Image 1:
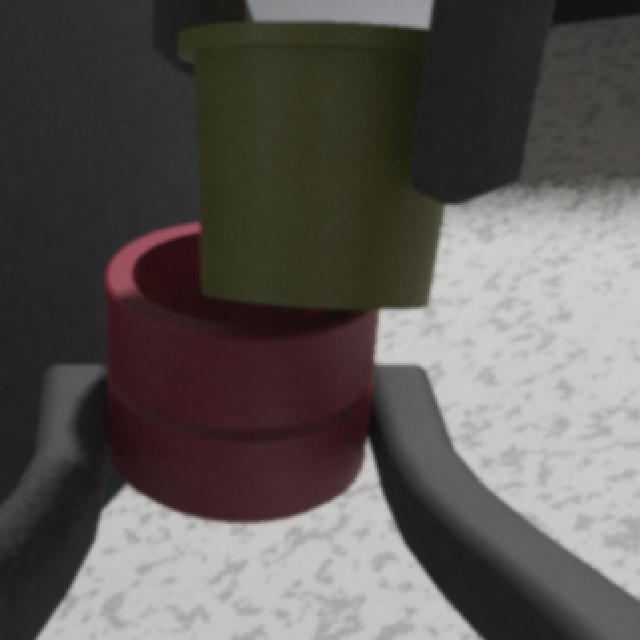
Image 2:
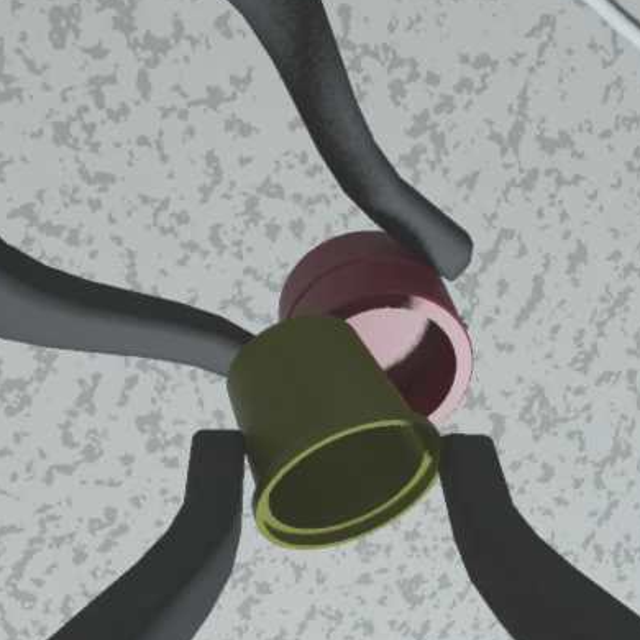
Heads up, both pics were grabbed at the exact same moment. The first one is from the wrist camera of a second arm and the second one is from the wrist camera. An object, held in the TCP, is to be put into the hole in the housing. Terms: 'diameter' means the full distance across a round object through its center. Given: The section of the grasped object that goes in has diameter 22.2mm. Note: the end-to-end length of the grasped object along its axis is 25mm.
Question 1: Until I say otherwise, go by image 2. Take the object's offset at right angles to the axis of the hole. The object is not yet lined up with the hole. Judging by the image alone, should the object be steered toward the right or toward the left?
Toward the right

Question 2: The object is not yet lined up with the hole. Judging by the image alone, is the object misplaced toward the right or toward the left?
Toward the left

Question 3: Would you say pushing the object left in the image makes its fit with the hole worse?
Yes

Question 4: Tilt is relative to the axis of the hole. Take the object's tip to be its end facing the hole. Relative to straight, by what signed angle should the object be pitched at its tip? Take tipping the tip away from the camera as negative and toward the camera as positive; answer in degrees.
-19°

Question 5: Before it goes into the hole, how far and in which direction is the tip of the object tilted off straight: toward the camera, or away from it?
19° toward the camera

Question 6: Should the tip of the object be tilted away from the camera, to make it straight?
Yes

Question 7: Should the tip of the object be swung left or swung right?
It should be swung right.

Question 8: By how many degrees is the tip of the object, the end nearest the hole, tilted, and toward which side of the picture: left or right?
10° to the left

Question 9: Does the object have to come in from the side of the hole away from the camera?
No

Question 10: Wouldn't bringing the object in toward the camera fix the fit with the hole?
No
